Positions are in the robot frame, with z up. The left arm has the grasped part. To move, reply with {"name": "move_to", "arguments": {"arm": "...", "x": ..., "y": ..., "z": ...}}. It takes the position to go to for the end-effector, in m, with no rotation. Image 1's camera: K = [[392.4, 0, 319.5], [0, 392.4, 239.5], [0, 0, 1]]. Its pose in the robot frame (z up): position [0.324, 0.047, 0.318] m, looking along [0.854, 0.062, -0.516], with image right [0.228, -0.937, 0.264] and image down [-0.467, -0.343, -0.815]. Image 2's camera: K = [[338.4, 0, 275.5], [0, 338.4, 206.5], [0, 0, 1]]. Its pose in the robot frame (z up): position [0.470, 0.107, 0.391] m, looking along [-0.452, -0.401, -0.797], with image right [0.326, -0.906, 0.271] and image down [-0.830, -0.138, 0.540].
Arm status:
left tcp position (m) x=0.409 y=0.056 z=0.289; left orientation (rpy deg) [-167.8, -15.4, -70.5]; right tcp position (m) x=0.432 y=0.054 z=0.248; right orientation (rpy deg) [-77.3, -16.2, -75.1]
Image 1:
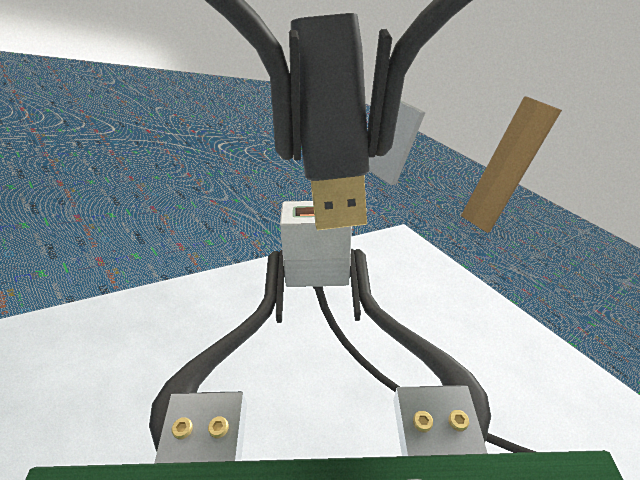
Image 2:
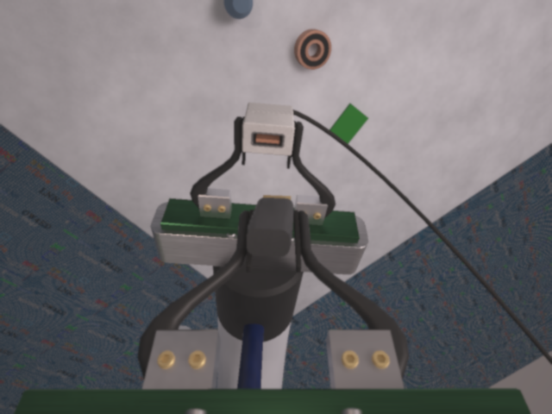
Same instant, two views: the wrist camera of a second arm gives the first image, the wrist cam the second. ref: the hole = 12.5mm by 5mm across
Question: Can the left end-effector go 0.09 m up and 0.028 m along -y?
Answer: {"name": "move_to", "arguments": {"arm": "left", "x": 0.409, "y": 0.028, "z": 0.379}}
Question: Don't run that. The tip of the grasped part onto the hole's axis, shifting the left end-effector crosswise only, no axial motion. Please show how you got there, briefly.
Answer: Now at x=0.409 y=0.056 z=0.289
Move by x=0.021 y=0.012 z=0.000
x: 0.409 + 0.021 = 0.430
y: 0.056 + 0.012 = 0.068
z: 0.289 + 0.000 = 0.289
So: {"name": "move_to", "arguments": {"arm": "left", "x": 0.430, "y": 0.068, "z": 0.289}}
